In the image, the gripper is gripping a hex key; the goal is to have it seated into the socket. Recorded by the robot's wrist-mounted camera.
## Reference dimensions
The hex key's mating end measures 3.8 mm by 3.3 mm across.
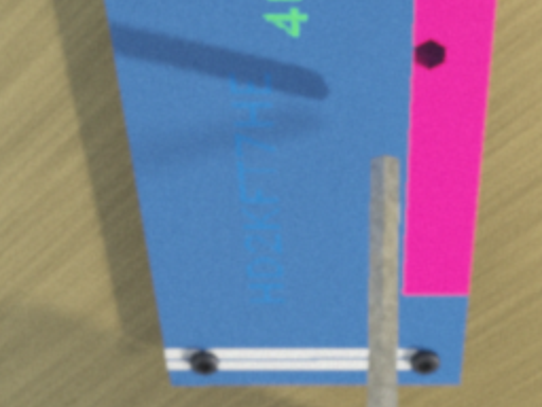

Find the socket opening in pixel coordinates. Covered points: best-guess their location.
x=430, y=54
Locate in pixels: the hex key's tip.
x=384, y=160
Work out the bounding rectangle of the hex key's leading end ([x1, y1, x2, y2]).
[370, 153, 398, 167]
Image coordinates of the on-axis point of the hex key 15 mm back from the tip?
x=383, y=281
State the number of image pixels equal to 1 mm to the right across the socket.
8.8
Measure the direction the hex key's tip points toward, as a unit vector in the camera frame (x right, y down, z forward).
[0.01, -0.97, 0.26]
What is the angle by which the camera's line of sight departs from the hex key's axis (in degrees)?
63
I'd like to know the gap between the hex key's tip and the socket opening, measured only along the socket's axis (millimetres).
7
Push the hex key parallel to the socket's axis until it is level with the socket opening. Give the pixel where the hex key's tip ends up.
x=383, y=123
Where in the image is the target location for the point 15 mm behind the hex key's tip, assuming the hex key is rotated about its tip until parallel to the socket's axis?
x=387, y=248
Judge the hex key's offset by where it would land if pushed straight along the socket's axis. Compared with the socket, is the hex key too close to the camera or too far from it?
Too far
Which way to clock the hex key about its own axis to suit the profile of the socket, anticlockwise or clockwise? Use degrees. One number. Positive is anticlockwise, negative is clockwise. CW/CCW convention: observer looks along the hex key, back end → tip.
-2
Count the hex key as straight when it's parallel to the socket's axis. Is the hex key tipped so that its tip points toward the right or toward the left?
Its tip points toward the right.
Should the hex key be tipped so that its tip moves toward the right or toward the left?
Its tip should move toward the left.
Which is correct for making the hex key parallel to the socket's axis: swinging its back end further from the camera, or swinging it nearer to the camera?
Nearer
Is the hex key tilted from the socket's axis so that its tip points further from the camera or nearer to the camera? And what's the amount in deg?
25 deg nearer
